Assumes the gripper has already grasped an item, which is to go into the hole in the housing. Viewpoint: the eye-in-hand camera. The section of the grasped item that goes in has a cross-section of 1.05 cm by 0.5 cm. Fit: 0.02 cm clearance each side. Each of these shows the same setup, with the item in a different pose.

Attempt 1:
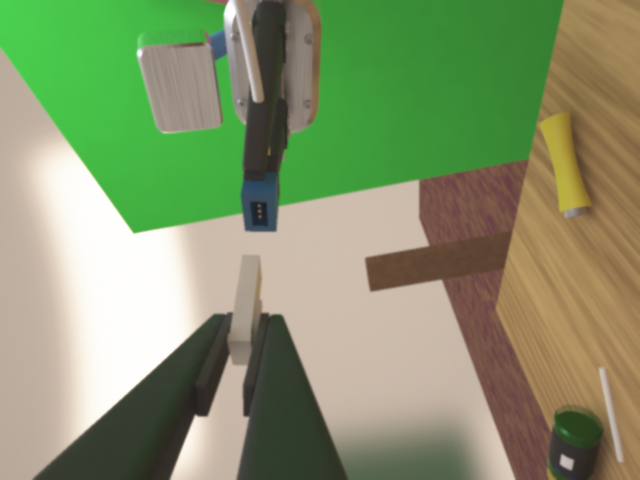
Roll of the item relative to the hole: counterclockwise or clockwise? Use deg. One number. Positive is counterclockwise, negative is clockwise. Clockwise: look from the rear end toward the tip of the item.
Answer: 0
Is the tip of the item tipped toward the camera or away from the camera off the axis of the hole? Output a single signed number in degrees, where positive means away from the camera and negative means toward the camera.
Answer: 0
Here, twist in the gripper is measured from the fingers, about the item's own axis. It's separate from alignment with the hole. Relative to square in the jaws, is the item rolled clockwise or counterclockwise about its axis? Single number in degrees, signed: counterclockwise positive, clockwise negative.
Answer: 0
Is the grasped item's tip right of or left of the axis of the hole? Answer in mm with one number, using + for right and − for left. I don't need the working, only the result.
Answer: 0
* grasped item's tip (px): (252, 266)
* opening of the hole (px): (259, 214)
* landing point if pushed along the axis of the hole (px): (259, 214)

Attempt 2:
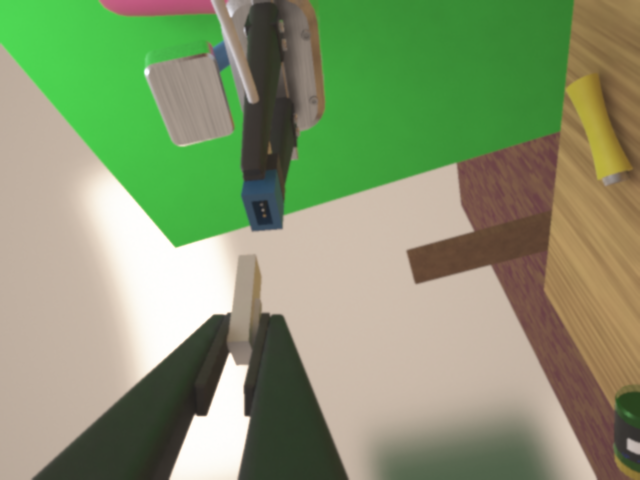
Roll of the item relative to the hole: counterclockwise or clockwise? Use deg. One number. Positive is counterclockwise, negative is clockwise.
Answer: -2
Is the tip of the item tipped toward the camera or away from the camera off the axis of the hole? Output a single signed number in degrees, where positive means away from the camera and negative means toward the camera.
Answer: 0
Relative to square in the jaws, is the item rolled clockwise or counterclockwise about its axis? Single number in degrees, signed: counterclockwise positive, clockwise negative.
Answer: 6
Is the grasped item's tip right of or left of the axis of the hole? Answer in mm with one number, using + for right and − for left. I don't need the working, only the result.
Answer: -2
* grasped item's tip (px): (250, 265)
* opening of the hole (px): (262, 213)
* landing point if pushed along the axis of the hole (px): (257, 211)

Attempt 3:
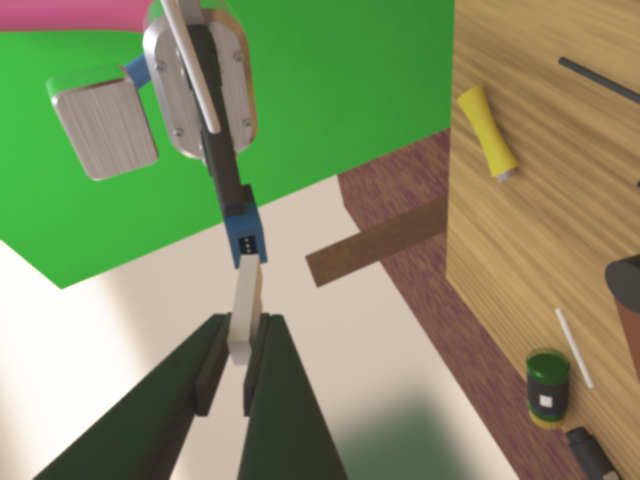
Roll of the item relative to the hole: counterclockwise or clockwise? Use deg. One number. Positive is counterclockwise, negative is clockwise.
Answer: 1
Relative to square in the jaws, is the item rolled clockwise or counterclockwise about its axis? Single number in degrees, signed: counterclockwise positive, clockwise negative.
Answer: 3
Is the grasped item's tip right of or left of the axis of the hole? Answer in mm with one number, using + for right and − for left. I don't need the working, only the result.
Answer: 0
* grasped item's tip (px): (252, 266)
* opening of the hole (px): (248, 248)
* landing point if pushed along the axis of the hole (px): (246, 242)

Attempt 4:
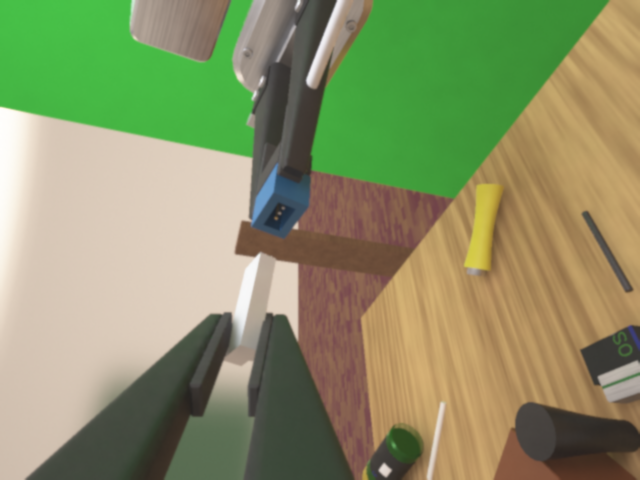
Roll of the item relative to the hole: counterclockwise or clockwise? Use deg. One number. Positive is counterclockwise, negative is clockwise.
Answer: -3
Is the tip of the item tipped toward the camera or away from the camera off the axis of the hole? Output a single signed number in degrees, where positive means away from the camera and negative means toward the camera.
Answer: -1
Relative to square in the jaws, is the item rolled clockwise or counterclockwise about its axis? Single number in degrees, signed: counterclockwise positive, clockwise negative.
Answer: -29
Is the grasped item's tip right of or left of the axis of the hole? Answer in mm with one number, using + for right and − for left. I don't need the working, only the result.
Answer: -3
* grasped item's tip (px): (260, 263)
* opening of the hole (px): (279, 217)
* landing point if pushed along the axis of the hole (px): (264, 238)

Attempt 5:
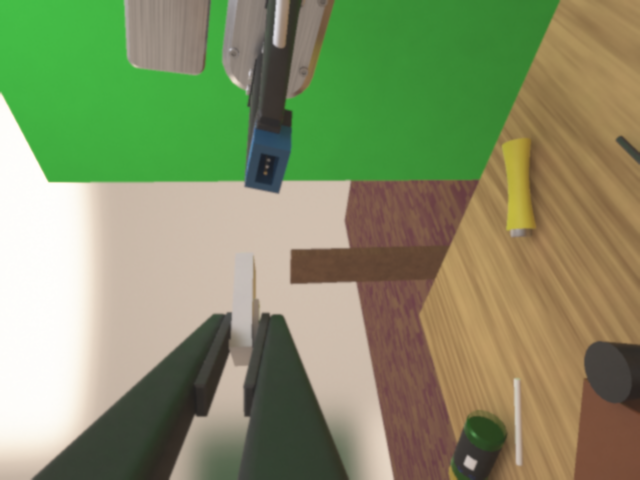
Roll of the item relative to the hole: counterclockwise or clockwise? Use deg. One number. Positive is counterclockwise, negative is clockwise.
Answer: 14
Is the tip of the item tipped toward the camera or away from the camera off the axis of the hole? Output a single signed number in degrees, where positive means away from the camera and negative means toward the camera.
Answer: -5
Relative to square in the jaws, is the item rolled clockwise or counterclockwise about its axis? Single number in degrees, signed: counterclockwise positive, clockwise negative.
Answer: 0
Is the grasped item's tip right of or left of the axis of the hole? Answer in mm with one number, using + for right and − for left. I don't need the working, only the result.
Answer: -3
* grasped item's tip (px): (246, 262)
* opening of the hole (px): (266, 169)
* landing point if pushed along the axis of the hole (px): (252, 211)

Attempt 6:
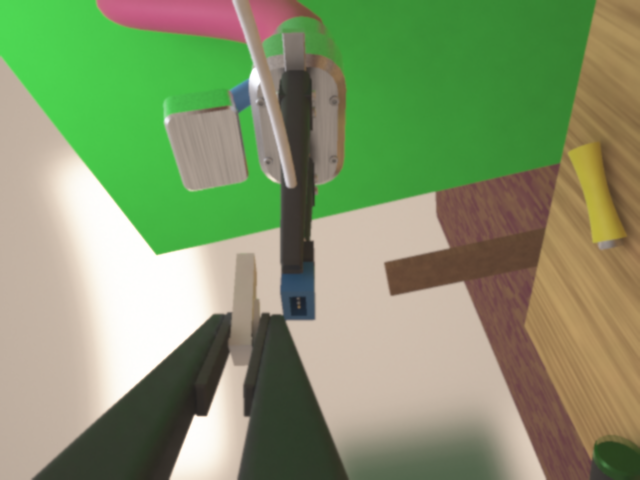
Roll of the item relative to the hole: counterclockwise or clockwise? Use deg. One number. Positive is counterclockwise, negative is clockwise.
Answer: -3
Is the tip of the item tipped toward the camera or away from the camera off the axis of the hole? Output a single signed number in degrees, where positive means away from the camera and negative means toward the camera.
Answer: -4
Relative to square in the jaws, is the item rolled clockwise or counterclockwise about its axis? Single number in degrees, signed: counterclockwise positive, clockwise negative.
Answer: 0
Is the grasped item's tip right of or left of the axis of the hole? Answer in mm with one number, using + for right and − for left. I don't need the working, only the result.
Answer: -17
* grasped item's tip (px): (247, 263)
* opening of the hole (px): (298, 306)
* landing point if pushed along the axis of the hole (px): (247, 261)

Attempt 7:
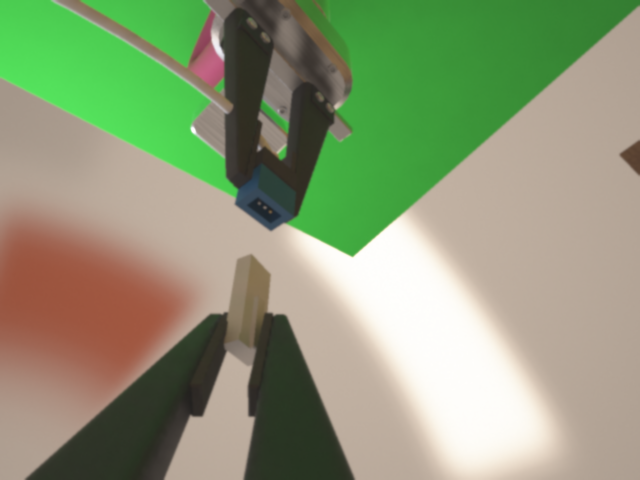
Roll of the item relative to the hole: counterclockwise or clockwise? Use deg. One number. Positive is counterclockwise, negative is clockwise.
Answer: -14
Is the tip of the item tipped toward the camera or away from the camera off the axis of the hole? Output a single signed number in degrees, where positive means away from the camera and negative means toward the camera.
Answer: 2
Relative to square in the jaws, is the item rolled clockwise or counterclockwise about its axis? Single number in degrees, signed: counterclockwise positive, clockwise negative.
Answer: 29
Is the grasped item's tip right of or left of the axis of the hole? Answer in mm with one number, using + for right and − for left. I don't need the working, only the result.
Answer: -1
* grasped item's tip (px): (254, 266)
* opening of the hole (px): (264, 210)
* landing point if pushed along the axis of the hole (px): (262, 214)

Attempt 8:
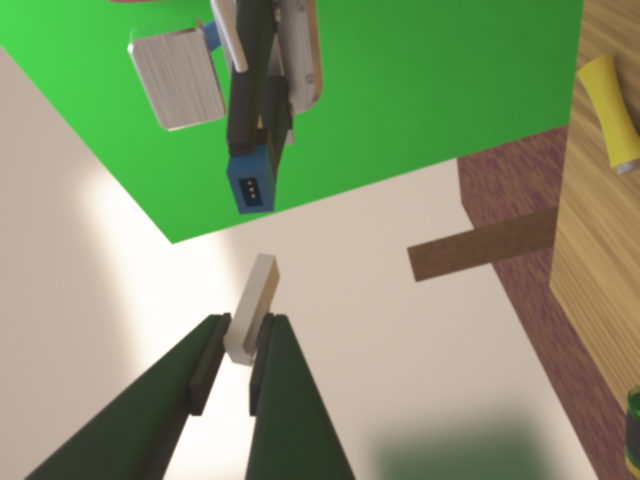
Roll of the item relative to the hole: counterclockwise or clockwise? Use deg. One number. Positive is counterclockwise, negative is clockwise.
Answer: -2
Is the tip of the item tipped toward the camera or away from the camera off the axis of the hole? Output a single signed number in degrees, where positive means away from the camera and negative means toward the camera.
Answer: -7
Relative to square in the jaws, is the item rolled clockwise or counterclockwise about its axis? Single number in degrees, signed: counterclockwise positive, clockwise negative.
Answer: 6
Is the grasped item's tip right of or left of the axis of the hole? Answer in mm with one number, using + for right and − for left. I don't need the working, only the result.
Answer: 8
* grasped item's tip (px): (269, 264)
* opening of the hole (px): (250, 192)
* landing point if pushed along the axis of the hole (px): (273, 223)
